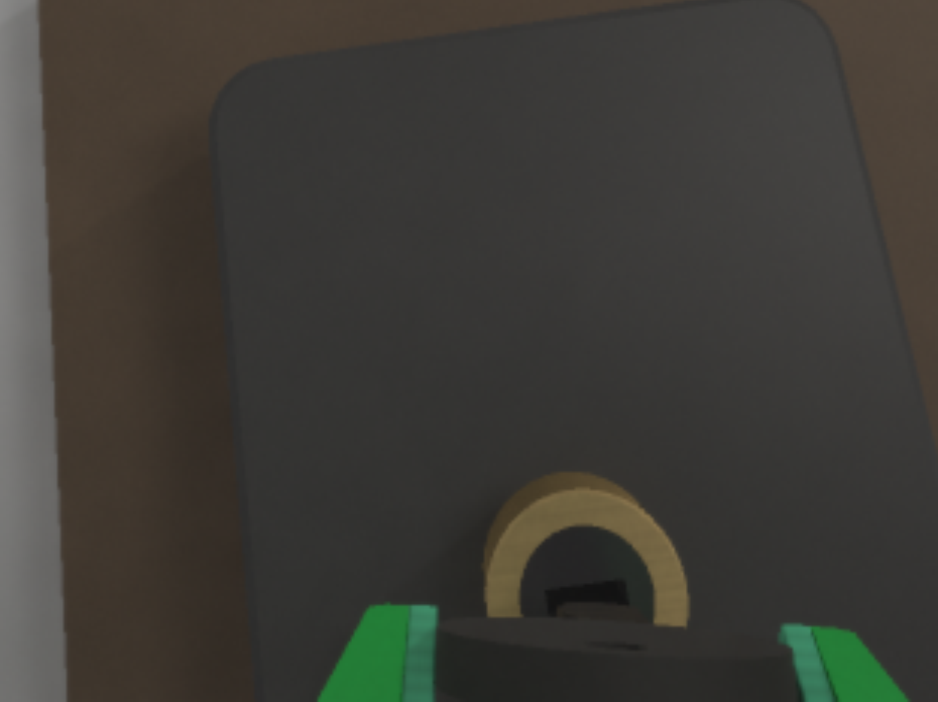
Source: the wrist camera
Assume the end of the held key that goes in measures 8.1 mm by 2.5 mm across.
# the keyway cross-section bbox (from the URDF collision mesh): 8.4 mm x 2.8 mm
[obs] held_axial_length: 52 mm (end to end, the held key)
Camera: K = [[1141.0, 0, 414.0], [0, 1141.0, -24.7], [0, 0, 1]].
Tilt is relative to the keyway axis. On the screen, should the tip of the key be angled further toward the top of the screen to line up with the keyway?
Yes
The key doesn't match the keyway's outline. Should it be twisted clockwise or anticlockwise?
anticlockwise
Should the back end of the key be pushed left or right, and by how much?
Right, 4°
